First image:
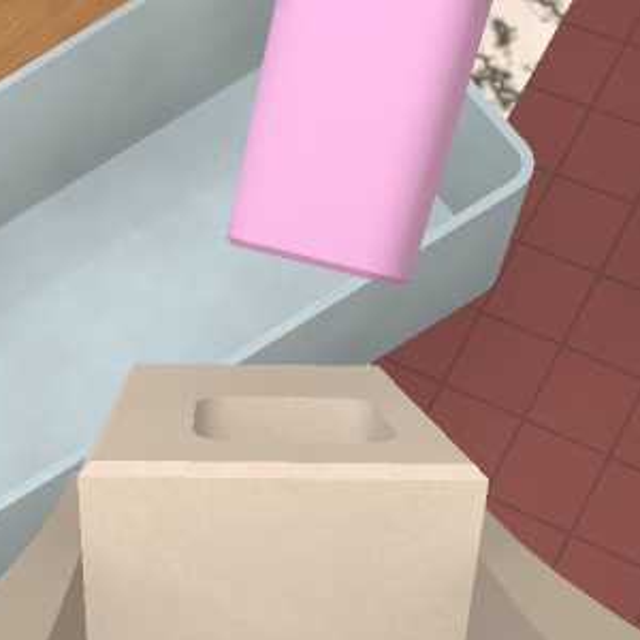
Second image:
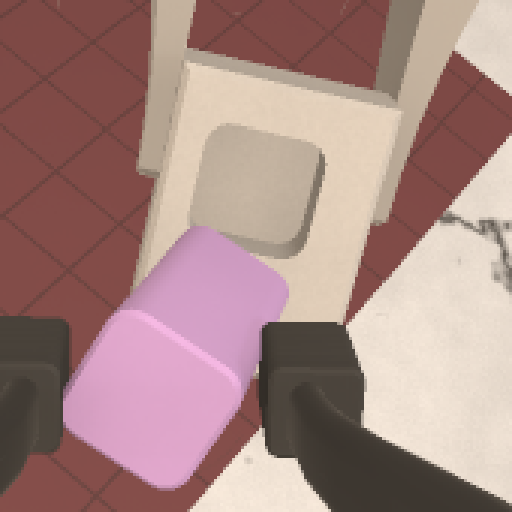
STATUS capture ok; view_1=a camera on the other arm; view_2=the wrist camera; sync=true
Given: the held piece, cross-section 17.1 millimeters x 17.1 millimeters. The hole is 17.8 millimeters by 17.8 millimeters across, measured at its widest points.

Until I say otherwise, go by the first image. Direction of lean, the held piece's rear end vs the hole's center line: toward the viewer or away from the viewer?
Away
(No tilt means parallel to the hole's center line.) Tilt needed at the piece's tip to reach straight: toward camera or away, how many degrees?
Away, 2.6°
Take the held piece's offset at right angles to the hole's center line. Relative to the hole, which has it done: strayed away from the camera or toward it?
away
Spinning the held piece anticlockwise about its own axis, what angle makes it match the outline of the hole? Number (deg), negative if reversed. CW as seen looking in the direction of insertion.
19.2
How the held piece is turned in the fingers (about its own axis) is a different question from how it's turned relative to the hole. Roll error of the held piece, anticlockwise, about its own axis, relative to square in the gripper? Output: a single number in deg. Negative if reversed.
-30.6
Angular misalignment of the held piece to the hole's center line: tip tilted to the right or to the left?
Left
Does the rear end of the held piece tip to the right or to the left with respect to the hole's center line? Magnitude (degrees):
11.6 degrees right
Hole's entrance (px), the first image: (289, 417)
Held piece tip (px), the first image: (320, 265)
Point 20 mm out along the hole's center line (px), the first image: (301, 180)
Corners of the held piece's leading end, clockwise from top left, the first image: (224, 243), (267, 250), (405, 284), (385, 283)
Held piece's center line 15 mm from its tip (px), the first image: (362, 100)
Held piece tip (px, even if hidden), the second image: (213, 299)
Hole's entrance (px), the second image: (256, 193)
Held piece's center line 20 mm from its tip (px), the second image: (185, 344)
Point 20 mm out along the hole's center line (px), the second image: (265, 229)
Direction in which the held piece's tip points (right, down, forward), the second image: [0.18, -0.34, 0.92]
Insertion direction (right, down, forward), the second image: [-0.03, -0.37, 0.93]
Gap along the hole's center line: 12 mm
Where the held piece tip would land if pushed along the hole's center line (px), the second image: (211, 273)
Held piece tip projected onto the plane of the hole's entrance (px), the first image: (313, 388)
